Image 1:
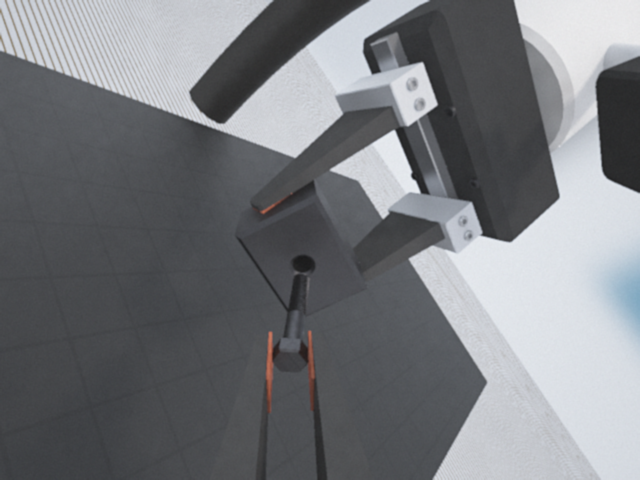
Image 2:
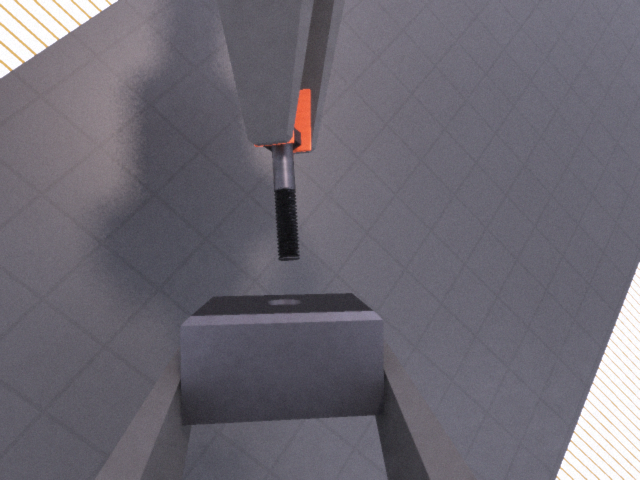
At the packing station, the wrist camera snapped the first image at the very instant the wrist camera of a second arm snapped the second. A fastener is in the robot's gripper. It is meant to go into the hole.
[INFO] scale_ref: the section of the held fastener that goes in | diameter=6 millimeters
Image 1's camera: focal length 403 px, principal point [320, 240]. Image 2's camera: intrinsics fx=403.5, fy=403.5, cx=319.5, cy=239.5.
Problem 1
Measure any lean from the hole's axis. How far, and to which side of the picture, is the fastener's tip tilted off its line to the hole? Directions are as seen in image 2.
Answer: 3° to the right

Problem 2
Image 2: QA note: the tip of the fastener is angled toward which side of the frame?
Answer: Right

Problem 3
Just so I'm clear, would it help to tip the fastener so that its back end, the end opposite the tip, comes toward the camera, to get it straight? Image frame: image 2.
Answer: Yes

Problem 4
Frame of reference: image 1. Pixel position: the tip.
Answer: [301, 279]

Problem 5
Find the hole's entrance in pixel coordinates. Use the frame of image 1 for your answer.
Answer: [302, 266]

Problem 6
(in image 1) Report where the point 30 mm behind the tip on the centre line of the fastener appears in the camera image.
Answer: [292, 345]

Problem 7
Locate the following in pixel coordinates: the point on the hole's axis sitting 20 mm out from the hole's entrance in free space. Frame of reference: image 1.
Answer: [304, 296]

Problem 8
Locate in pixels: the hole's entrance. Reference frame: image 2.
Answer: [284, 302]

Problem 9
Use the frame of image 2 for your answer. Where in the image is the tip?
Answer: [289, 259]

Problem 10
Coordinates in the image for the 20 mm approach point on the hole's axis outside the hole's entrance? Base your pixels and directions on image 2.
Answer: [283, 226]

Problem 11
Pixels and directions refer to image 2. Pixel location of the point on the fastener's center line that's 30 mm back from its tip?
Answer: [282, 151]

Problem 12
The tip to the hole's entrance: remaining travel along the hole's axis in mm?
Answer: 11.3 mm

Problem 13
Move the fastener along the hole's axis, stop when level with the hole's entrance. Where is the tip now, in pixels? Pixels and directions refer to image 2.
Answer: [289, 302]

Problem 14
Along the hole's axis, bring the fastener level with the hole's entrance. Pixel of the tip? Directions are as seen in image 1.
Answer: [300, 263]

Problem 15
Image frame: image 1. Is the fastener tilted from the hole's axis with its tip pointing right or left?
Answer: Right

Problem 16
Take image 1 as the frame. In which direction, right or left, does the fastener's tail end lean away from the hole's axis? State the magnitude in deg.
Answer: Left, 8°
